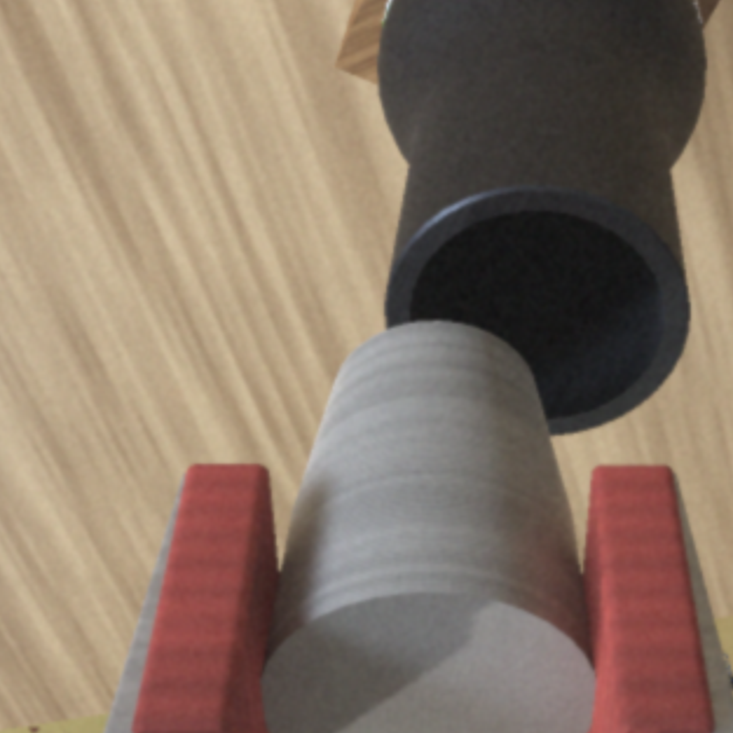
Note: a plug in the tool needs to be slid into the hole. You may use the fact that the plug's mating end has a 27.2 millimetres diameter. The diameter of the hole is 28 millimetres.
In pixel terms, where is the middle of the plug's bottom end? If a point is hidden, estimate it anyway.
(435, 399)
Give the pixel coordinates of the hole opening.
(536, 320)
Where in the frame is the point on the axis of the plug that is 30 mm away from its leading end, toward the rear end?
(430, 630)
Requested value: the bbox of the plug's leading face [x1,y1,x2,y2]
[333, 321, 536, 471]
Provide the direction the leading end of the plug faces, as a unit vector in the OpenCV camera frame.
[-0.02, -0.59, 0.81]
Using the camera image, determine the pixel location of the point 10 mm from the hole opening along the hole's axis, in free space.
(535, 375)
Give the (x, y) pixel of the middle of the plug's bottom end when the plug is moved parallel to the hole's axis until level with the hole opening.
(440, 352)
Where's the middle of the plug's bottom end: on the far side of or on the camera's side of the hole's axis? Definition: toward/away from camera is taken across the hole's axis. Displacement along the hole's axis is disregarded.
Far side
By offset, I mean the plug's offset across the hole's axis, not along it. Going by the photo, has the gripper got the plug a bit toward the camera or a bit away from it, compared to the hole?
A bit away from the camera, 5 mm.
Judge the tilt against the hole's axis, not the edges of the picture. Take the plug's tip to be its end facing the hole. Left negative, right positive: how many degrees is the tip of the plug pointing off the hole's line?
-4°
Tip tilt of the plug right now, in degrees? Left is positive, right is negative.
+4°
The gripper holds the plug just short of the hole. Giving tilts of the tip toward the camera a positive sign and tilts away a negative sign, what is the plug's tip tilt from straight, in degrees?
+5°
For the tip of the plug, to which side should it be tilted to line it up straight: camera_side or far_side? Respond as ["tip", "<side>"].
["tip", "far_side"]
